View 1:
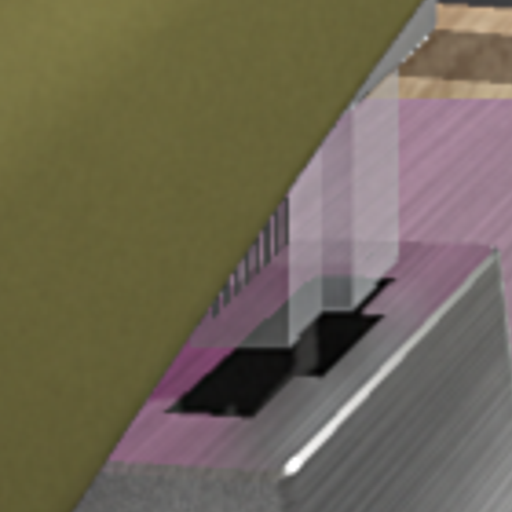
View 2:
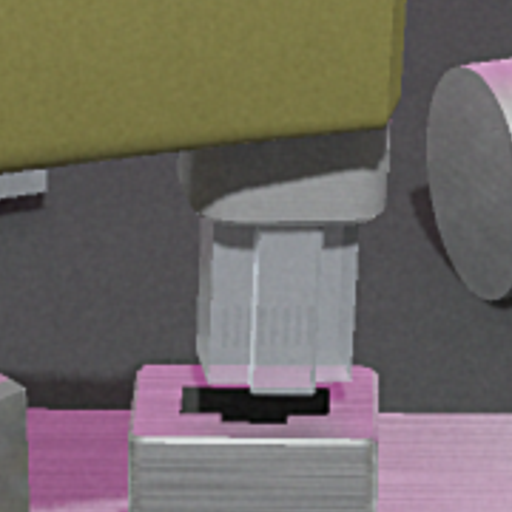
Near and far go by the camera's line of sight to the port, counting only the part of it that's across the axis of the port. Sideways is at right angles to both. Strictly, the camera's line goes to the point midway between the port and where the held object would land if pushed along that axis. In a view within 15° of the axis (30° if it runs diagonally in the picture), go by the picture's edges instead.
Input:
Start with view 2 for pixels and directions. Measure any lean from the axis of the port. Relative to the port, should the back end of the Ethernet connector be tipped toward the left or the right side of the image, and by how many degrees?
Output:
Toward the left side, 2 degrees

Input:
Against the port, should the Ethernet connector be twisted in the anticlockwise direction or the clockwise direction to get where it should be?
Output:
clockwise

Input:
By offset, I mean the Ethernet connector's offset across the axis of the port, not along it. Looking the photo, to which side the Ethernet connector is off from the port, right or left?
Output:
Right

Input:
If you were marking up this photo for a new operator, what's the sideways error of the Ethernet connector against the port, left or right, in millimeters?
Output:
Right, 1.4 mm

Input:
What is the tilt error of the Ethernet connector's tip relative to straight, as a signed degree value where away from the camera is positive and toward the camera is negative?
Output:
+6°
